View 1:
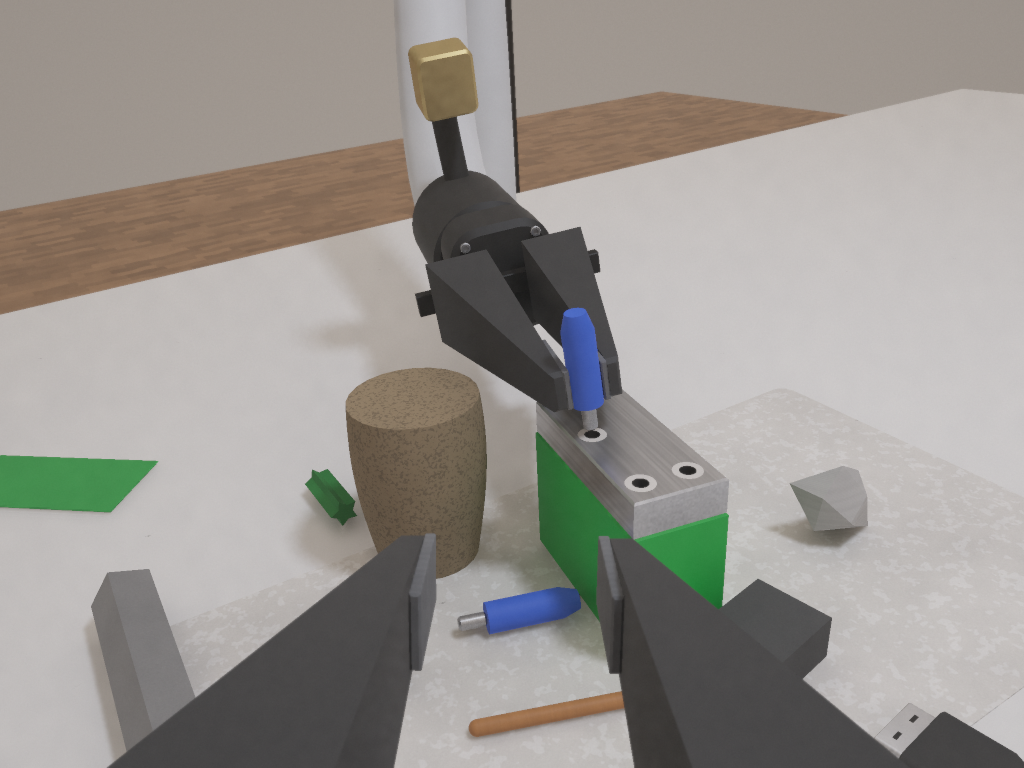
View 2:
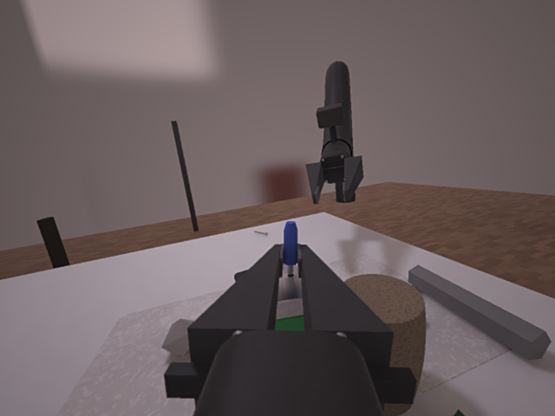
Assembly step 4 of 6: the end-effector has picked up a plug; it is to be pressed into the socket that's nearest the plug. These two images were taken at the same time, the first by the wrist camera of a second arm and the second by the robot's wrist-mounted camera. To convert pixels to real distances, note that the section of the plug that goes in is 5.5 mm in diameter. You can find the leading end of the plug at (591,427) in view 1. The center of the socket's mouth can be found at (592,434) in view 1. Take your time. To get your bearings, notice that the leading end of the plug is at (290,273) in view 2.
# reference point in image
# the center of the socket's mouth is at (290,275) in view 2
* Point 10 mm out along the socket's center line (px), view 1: (591,411)
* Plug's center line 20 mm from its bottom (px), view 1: (584,381)
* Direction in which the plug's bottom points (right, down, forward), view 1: [0.16, 0.87, 0.46]
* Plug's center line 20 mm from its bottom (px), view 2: (290,252)
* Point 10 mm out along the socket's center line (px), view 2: (289,265)
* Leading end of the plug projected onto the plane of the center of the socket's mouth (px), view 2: (290,276)
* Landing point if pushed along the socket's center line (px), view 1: (591,433)
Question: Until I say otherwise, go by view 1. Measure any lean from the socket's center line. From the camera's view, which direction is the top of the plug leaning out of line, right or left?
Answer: Left
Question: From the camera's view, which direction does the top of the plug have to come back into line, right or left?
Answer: Right
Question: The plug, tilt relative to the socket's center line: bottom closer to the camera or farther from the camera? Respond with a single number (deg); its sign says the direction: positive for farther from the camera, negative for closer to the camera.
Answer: 2
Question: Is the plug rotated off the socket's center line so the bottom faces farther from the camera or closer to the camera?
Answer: Farther
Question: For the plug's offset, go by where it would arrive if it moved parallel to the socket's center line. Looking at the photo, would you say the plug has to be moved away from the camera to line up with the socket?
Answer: No
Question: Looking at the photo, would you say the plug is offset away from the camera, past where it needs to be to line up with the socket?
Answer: Yes
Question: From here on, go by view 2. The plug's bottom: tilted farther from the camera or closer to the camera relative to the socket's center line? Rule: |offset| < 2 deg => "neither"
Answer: neither
